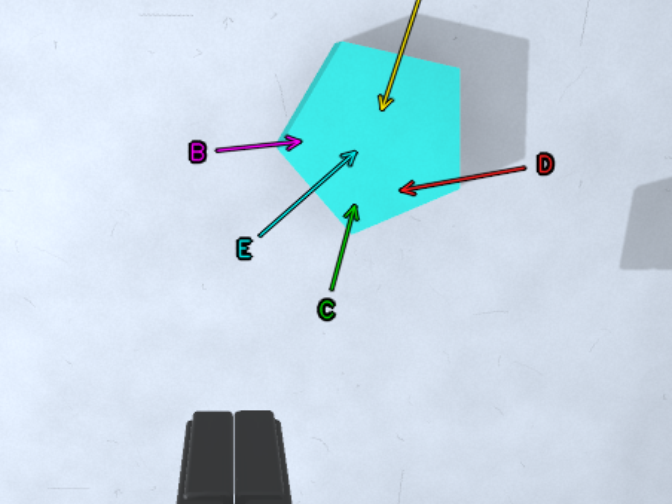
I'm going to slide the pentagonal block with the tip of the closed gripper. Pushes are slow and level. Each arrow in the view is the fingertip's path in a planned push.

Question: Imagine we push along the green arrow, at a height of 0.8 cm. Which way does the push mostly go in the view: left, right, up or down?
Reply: up

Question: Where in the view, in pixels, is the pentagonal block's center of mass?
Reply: [373, 136]

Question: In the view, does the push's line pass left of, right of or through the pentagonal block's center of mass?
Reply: Through it

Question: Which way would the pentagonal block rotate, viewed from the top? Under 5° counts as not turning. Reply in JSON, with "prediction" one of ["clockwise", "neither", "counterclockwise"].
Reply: {"prediction": "neither"}
